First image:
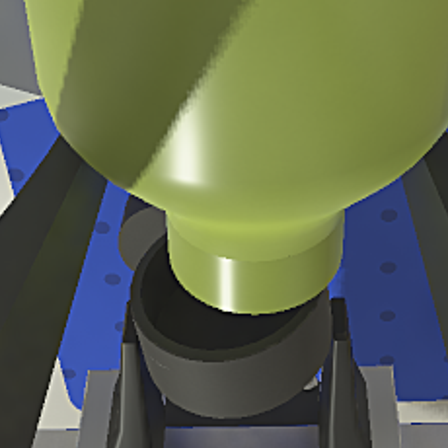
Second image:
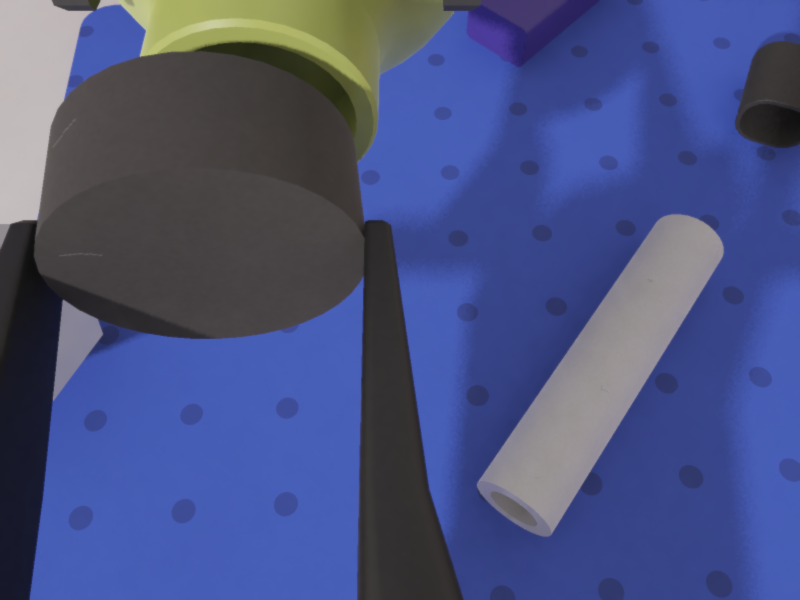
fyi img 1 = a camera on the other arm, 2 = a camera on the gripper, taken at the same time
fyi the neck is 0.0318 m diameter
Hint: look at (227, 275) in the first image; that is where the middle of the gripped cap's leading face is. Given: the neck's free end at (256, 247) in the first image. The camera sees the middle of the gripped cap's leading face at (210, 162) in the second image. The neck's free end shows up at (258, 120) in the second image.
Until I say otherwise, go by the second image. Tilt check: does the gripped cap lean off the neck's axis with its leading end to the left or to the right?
Left
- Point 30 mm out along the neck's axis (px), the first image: (256, 356)
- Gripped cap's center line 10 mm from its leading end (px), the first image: (234, 311)
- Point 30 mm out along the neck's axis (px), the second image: (233, 321)
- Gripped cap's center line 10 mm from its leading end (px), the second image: (210, 227)
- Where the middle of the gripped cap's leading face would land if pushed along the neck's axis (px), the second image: (217, 120)
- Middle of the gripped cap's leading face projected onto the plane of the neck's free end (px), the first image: (226, 247)
